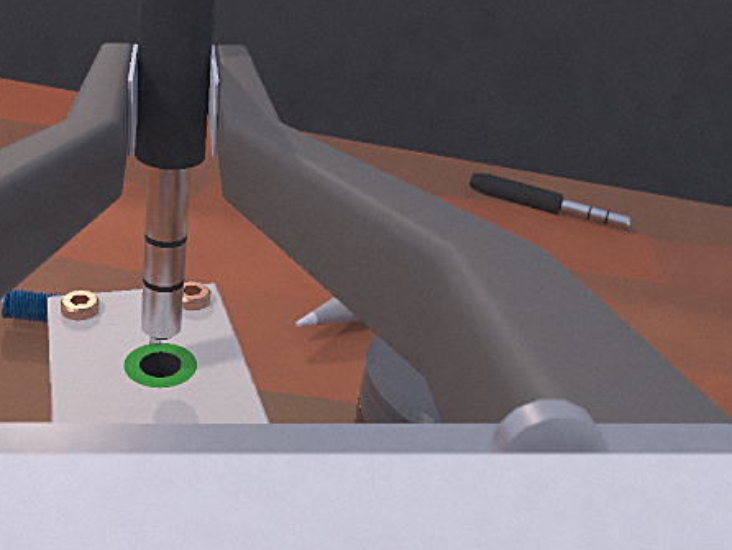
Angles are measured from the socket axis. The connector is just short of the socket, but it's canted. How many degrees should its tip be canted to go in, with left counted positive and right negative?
-2.1°
